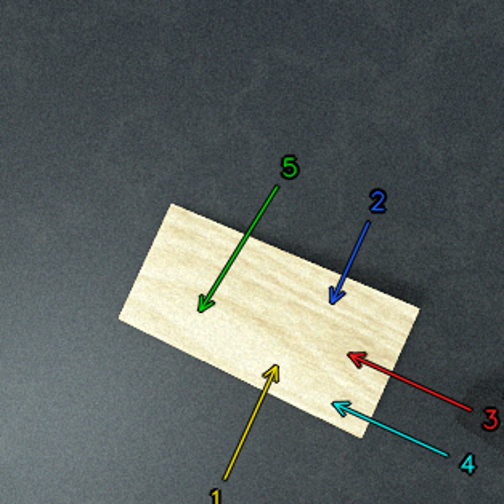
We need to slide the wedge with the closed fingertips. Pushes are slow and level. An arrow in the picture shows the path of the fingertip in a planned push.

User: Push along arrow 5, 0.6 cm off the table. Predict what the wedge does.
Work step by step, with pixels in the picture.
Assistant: The push goes from (277, 186) to (200, 310).
In the picture, it goes mostly down.
The center of mass is at (290, 327).
The push's line passes left of the center of mass.
Pushing down, left of the center of mass, turns it counterclockwise.
Answer: It slides, and turns counterclockwise by about 35° (seen from above).
